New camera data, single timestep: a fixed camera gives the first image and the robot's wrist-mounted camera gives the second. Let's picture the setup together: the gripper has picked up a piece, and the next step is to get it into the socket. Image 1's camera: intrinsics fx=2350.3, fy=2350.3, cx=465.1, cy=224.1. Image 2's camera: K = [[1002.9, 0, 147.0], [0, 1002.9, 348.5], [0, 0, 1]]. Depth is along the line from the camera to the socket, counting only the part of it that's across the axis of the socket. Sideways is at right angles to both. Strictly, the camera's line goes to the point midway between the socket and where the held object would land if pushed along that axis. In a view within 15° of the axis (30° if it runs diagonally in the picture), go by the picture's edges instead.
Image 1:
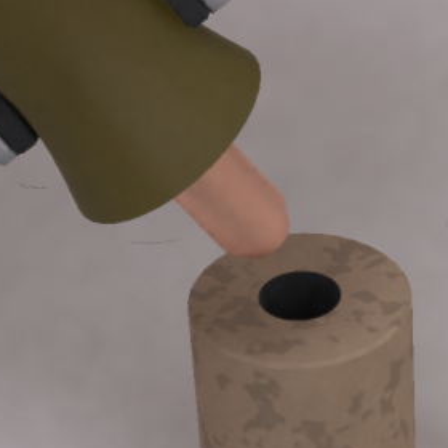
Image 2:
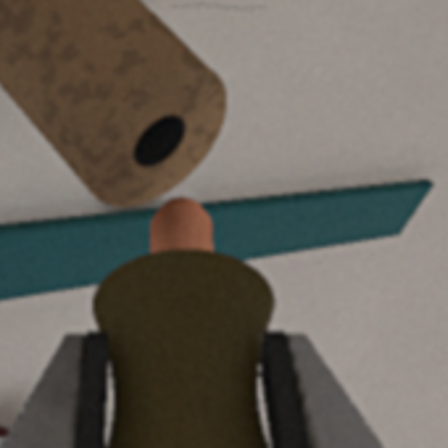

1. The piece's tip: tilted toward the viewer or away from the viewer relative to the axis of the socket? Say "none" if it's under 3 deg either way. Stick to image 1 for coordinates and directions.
none
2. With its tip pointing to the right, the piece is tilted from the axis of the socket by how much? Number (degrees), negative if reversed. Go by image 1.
34
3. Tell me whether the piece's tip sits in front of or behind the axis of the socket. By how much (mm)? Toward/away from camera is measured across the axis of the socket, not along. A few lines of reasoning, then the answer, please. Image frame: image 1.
Image 1: tip at (267,237), socket at (299,295)
Image 2: tip at (180,211), socket at (159,141)
Let g be the gap along the axis, d the offset away from image 1's camera, and s the offset to the right in image 1
s ≈ -2.6 mm
In image 1 it looks 5.5 mm out along the axis: 0.8 g + 0.6 d = 5.5
In image 2 it looks 7.8 mm out along the axis: 0.82 g - 0.47 d + 0.34 s = 7.8
Solving: g = 9.0 mm, d = -2.8 mm
Answer: 2.8 mm in front
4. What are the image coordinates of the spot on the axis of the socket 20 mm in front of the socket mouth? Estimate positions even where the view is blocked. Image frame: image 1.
(289,118)
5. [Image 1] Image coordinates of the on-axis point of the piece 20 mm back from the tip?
(130,94)
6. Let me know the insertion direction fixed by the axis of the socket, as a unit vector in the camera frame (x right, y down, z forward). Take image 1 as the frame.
[0.00, 0.82, 0.58]
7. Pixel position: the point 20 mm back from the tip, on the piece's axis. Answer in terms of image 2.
(184,345)
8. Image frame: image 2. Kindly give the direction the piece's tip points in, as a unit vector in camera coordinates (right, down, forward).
[0.00, -0.82, 0.57]
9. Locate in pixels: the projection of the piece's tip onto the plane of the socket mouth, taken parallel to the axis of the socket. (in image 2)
(139,165)
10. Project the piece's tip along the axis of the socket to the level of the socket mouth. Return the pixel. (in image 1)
(272,316)
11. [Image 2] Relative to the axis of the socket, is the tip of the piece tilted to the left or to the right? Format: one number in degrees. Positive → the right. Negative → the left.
28
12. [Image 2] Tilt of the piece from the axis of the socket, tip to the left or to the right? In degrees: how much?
28 deg right
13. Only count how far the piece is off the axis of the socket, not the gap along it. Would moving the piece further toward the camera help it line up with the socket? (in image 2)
Yes
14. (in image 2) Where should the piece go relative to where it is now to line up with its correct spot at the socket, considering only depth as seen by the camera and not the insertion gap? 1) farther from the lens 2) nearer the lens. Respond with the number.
2
